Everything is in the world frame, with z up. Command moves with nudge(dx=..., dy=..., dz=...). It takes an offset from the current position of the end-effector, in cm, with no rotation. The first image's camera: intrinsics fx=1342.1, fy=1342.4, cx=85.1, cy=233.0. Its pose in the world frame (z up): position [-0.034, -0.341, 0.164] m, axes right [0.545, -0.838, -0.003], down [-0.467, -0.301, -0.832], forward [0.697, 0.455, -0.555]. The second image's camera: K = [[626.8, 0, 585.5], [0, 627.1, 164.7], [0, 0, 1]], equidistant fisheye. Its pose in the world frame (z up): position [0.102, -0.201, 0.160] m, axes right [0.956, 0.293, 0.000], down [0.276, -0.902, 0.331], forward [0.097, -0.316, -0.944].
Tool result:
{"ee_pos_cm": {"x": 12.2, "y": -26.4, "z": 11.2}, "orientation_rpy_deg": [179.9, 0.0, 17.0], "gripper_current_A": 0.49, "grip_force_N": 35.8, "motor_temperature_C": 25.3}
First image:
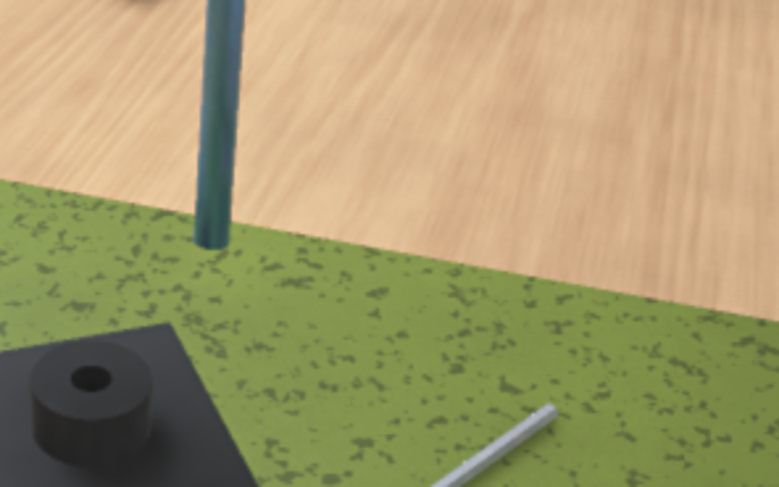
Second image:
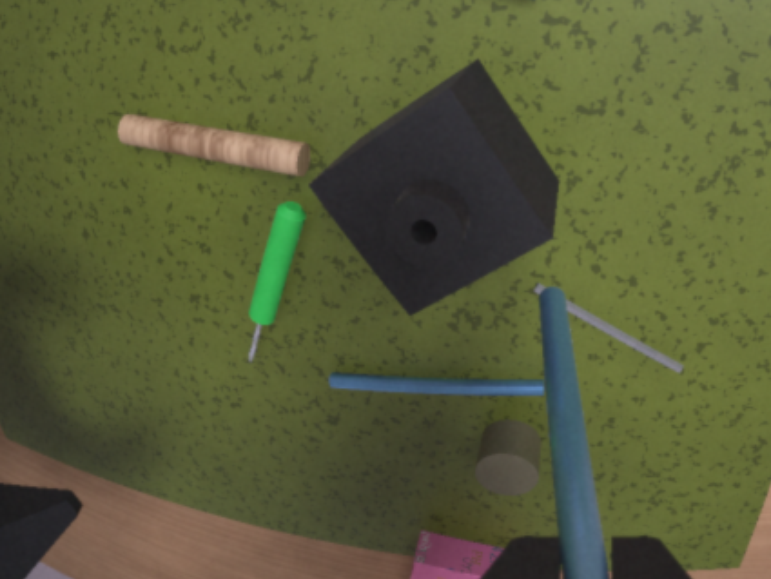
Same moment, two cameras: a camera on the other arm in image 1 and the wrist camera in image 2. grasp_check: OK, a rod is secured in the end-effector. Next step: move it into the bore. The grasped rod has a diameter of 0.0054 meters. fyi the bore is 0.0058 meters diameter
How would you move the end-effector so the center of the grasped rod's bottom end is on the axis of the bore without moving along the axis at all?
nudge(dx=-2.9, dy=0.3, dz=0.0)
